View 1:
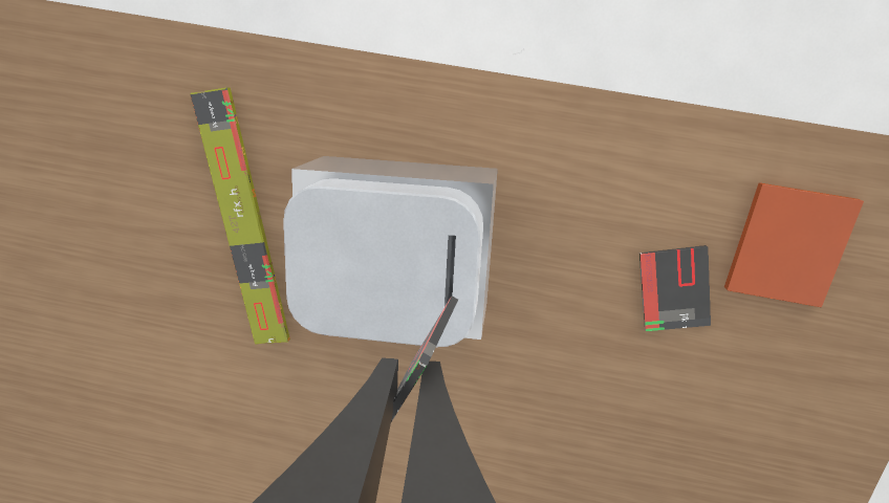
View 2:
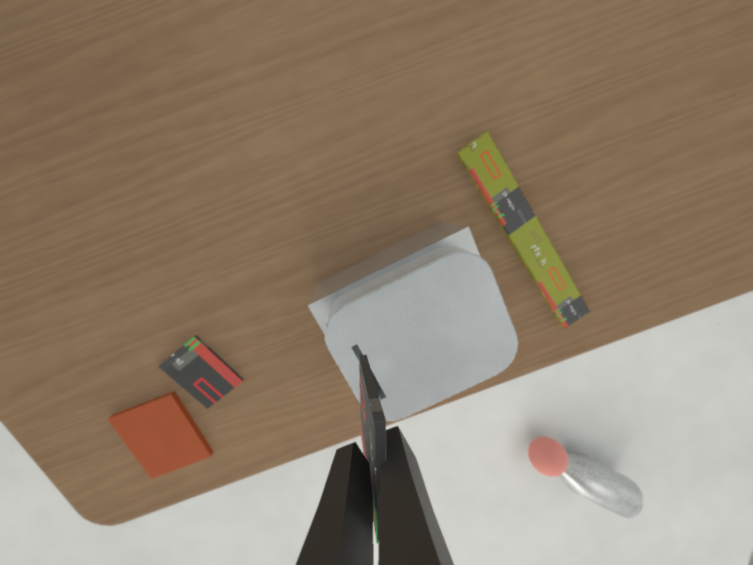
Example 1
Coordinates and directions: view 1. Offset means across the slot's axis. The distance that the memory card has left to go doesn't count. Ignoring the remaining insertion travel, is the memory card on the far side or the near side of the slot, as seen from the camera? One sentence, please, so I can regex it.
It is on the far side.
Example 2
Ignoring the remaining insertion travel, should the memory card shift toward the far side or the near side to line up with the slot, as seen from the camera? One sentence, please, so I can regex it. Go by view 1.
It should shift toward the near side.
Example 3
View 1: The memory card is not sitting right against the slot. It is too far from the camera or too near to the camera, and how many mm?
Too far from the camera, by 8.0 mm.
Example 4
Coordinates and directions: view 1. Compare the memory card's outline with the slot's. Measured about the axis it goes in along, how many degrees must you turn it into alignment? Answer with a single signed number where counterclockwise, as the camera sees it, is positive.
+25 degrees
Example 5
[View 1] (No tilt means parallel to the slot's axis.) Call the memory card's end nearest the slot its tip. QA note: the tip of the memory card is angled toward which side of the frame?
Right
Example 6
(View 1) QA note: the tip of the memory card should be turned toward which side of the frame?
Left
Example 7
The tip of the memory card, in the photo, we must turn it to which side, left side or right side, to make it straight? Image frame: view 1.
left
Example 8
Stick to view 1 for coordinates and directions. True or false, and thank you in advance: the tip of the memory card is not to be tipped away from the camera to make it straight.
False
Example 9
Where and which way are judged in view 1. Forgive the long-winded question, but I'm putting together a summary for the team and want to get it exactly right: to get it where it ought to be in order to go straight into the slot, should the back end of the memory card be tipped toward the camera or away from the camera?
Toward
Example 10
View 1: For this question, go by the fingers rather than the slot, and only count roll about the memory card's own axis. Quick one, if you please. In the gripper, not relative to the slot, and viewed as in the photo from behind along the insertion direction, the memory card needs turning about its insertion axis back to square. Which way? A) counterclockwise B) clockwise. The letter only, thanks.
A
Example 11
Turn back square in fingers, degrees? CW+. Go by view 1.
-25°
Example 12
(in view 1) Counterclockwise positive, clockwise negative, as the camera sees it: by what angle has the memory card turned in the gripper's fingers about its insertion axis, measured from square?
-25°
